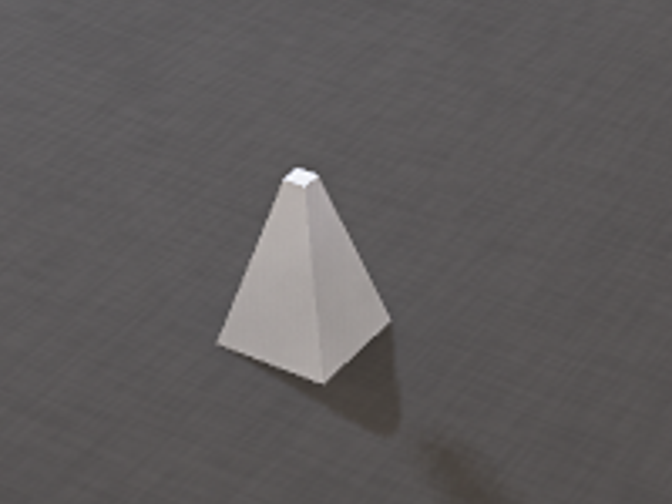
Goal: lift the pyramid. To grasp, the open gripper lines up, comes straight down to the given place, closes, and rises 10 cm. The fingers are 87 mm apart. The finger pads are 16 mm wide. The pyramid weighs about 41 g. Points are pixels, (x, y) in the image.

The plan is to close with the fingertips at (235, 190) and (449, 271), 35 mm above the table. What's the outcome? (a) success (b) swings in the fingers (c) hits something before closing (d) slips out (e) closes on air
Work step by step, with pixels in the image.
Way in: clear.
The fingers overlap it by 16 mm from their tips.
Width at the pads: 22 mm
Once gripped, the pads press on it about 15° from head-on.
Weight: about 41 g
Center of mass: (303, 287), 9 mm horizontally from the middle of where it's gripped
The pads can hold that.
Answer: a
